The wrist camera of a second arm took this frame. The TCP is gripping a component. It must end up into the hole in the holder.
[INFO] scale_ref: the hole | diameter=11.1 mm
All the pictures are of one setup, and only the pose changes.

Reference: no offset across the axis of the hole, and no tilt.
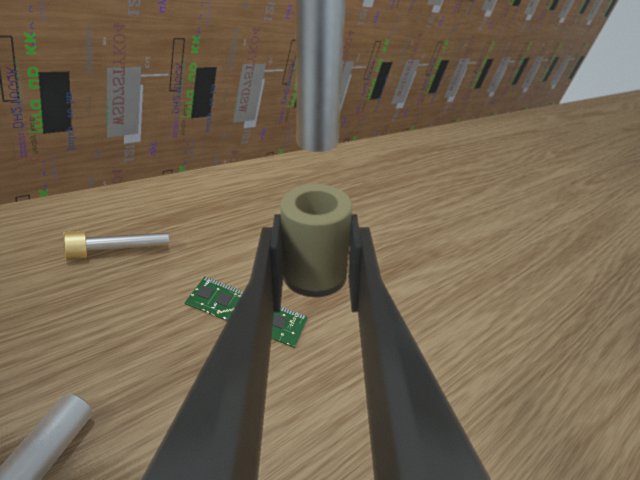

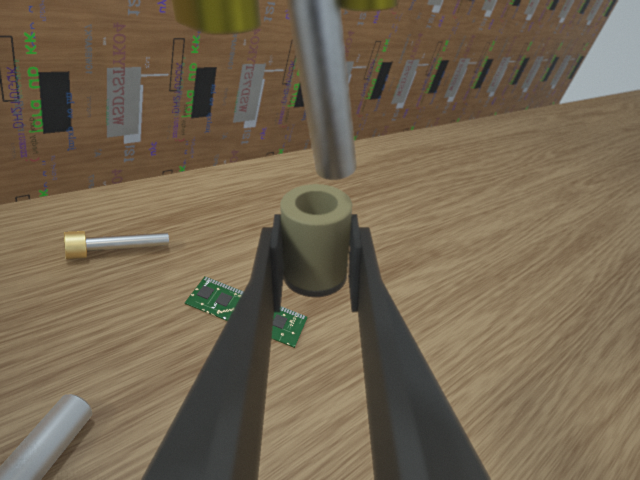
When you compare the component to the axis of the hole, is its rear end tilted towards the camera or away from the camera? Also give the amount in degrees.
Towards, 6°
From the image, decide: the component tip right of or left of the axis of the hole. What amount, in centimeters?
Right, 0.46 cm
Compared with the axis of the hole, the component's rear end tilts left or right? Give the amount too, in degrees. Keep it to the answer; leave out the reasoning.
Left, 9°
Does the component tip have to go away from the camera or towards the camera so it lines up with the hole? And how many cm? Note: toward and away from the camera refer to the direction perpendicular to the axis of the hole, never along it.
Away, 0.19 cm
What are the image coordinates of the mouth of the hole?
(316, 202)
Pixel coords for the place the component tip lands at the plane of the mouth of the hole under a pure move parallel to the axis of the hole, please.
(334, 207)
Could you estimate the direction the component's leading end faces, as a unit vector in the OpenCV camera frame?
[0.14, 0.71, 0.69]

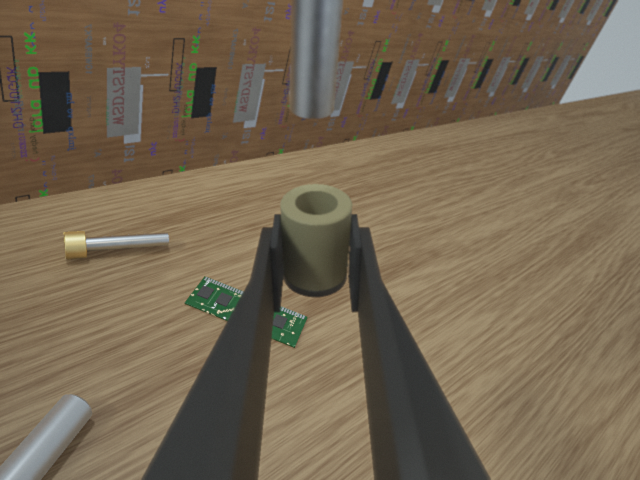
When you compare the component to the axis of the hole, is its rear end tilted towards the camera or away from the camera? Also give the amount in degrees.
Towards, 3°
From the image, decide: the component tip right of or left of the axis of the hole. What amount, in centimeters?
Left, 0.15 cm
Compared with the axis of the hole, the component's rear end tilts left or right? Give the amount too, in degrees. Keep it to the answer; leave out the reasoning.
Right, 2°
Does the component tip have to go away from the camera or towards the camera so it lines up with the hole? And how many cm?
Away, 0.16 cm
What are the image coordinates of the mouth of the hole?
(316, 202)
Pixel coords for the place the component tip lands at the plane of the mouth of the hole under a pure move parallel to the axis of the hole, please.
(310, 205)
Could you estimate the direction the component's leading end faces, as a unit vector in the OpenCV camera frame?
[-0.06, 0.75, 0.66]

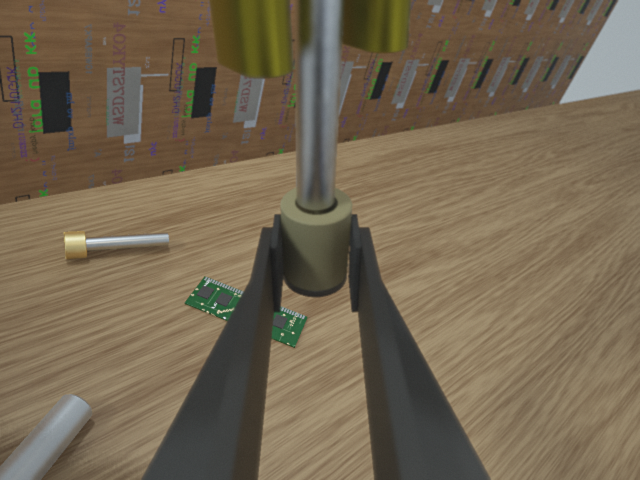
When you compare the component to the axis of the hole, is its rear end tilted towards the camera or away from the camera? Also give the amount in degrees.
0°
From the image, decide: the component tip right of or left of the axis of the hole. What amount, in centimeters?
Left, 0.03 cm
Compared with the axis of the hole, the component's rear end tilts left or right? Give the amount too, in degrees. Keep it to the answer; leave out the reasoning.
0°
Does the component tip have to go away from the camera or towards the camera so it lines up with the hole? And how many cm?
Towards, 0.04 cm
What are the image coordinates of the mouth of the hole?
(316, 202)
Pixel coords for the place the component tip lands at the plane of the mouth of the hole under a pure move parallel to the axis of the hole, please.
(315, 201)
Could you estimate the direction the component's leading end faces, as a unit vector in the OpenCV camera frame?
[-0.02, 0.78, 0.62]
